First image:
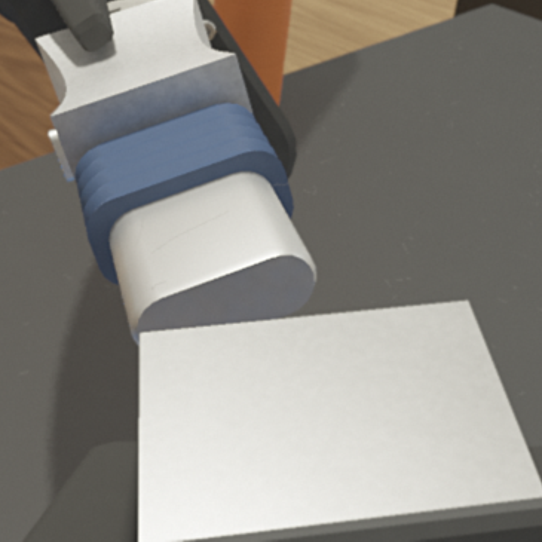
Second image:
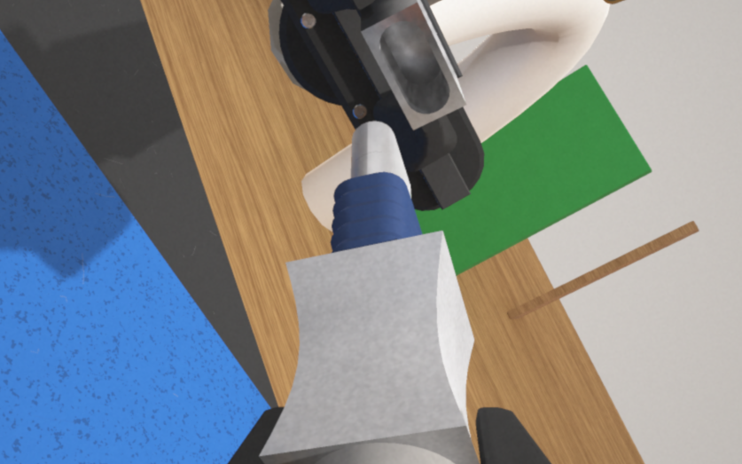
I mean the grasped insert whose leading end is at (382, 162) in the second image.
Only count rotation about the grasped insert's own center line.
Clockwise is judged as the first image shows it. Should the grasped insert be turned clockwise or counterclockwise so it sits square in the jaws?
Counterclockwise
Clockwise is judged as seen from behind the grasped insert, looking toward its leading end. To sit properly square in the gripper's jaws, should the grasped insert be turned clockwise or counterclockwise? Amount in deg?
Clockwise, 15.8°
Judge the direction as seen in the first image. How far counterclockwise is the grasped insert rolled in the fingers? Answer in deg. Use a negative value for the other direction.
-15.8
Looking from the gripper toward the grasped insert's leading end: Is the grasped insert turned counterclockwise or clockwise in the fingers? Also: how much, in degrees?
Counterclockwise, 15.8°
